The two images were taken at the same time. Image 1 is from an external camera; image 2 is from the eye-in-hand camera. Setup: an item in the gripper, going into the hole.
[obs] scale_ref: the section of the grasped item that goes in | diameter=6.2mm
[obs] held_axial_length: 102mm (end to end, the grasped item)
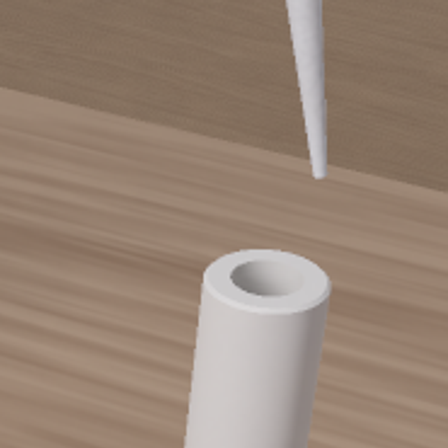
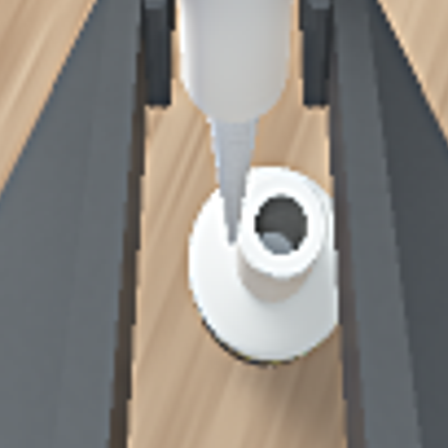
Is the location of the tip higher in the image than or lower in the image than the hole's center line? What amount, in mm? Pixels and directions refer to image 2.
lower, 3.0 mm
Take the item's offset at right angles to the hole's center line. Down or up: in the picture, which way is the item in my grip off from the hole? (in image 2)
down
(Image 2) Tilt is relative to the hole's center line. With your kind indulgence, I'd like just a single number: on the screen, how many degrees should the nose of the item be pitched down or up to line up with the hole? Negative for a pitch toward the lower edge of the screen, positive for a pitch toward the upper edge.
+11.7°
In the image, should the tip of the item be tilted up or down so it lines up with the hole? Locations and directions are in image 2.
up
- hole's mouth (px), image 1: (267, 278)
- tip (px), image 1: (320, 174)
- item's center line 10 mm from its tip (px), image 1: (311, 74)
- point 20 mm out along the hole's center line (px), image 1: (291, 89)
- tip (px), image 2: (232, 239)
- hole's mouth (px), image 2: (281, 224)
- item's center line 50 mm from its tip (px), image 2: (234, 67)
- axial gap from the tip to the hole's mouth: 14.8 mm
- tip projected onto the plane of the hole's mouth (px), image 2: (232, 250)
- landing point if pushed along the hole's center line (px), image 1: (300, 314)
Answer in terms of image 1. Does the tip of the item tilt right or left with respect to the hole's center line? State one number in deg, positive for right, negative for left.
+11.7
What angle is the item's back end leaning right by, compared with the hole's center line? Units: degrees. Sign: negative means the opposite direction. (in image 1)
-11.7
